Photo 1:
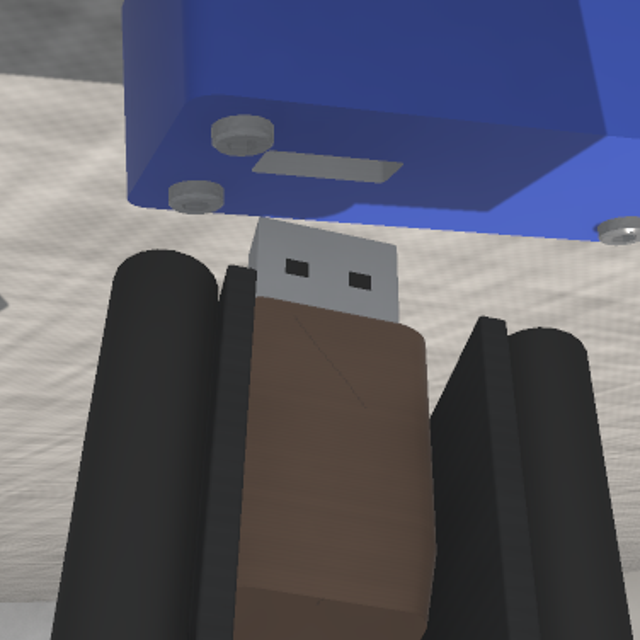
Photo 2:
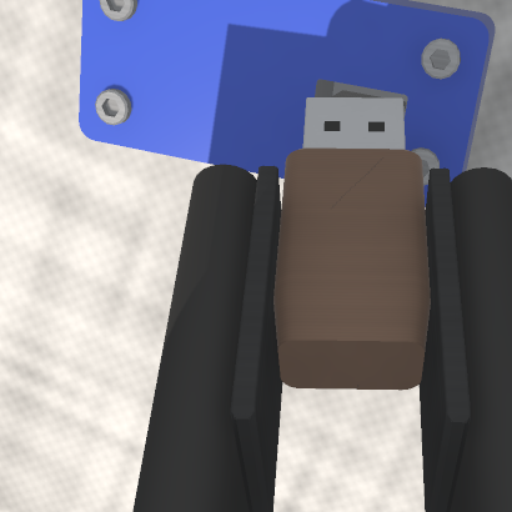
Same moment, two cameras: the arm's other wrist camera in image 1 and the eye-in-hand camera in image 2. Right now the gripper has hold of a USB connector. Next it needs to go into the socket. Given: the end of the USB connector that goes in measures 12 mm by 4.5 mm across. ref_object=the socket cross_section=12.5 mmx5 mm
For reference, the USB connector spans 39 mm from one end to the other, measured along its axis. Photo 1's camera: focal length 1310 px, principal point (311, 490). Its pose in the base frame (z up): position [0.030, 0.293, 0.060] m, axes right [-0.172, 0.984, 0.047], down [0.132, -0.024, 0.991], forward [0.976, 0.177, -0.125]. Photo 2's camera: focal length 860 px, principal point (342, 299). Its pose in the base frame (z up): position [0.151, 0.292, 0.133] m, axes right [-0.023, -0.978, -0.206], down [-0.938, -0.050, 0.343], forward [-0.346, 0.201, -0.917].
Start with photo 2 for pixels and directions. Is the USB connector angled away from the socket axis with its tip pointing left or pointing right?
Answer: Left
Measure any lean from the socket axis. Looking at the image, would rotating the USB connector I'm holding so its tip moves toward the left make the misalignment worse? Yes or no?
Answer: Yes
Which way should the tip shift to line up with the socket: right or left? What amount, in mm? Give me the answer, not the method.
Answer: Left, 0.7 mm
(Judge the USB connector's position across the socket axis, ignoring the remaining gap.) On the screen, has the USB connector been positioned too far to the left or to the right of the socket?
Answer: It has been positioned too far to the right.
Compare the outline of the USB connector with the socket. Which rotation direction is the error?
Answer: Counterclockwise
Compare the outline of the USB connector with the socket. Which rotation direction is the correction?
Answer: Clockwise
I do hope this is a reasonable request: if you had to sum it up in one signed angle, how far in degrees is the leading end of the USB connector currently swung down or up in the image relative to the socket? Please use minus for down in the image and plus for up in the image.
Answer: +30°
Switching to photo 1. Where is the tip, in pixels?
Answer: (322, 248)
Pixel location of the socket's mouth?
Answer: (327, 167)
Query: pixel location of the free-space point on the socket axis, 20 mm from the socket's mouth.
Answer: (339, 396)
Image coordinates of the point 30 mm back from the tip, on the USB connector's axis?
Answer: (317, 528)
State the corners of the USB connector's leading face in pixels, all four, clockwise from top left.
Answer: (259, 214), (397, 243), (382, 282), (248, 254)
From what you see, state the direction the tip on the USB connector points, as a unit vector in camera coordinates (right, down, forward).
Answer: [0.02, -0.78, 0.63]
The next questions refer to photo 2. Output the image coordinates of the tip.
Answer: (354, 110)
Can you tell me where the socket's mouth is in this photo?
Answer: (359, 105)
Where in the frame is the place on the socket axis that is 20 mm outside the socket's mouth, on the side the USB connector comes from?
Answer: (326, 129)
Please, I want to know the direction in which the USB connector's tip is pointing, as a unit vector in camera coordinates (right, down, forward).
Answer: [0.02, -0.78, 0.63]
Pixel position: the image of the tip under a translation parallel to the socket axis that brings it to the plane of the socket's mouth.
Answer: (364, 103)
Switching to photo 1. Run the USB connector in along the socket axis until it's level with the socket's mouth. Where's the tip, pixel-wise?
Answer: (318, 168)
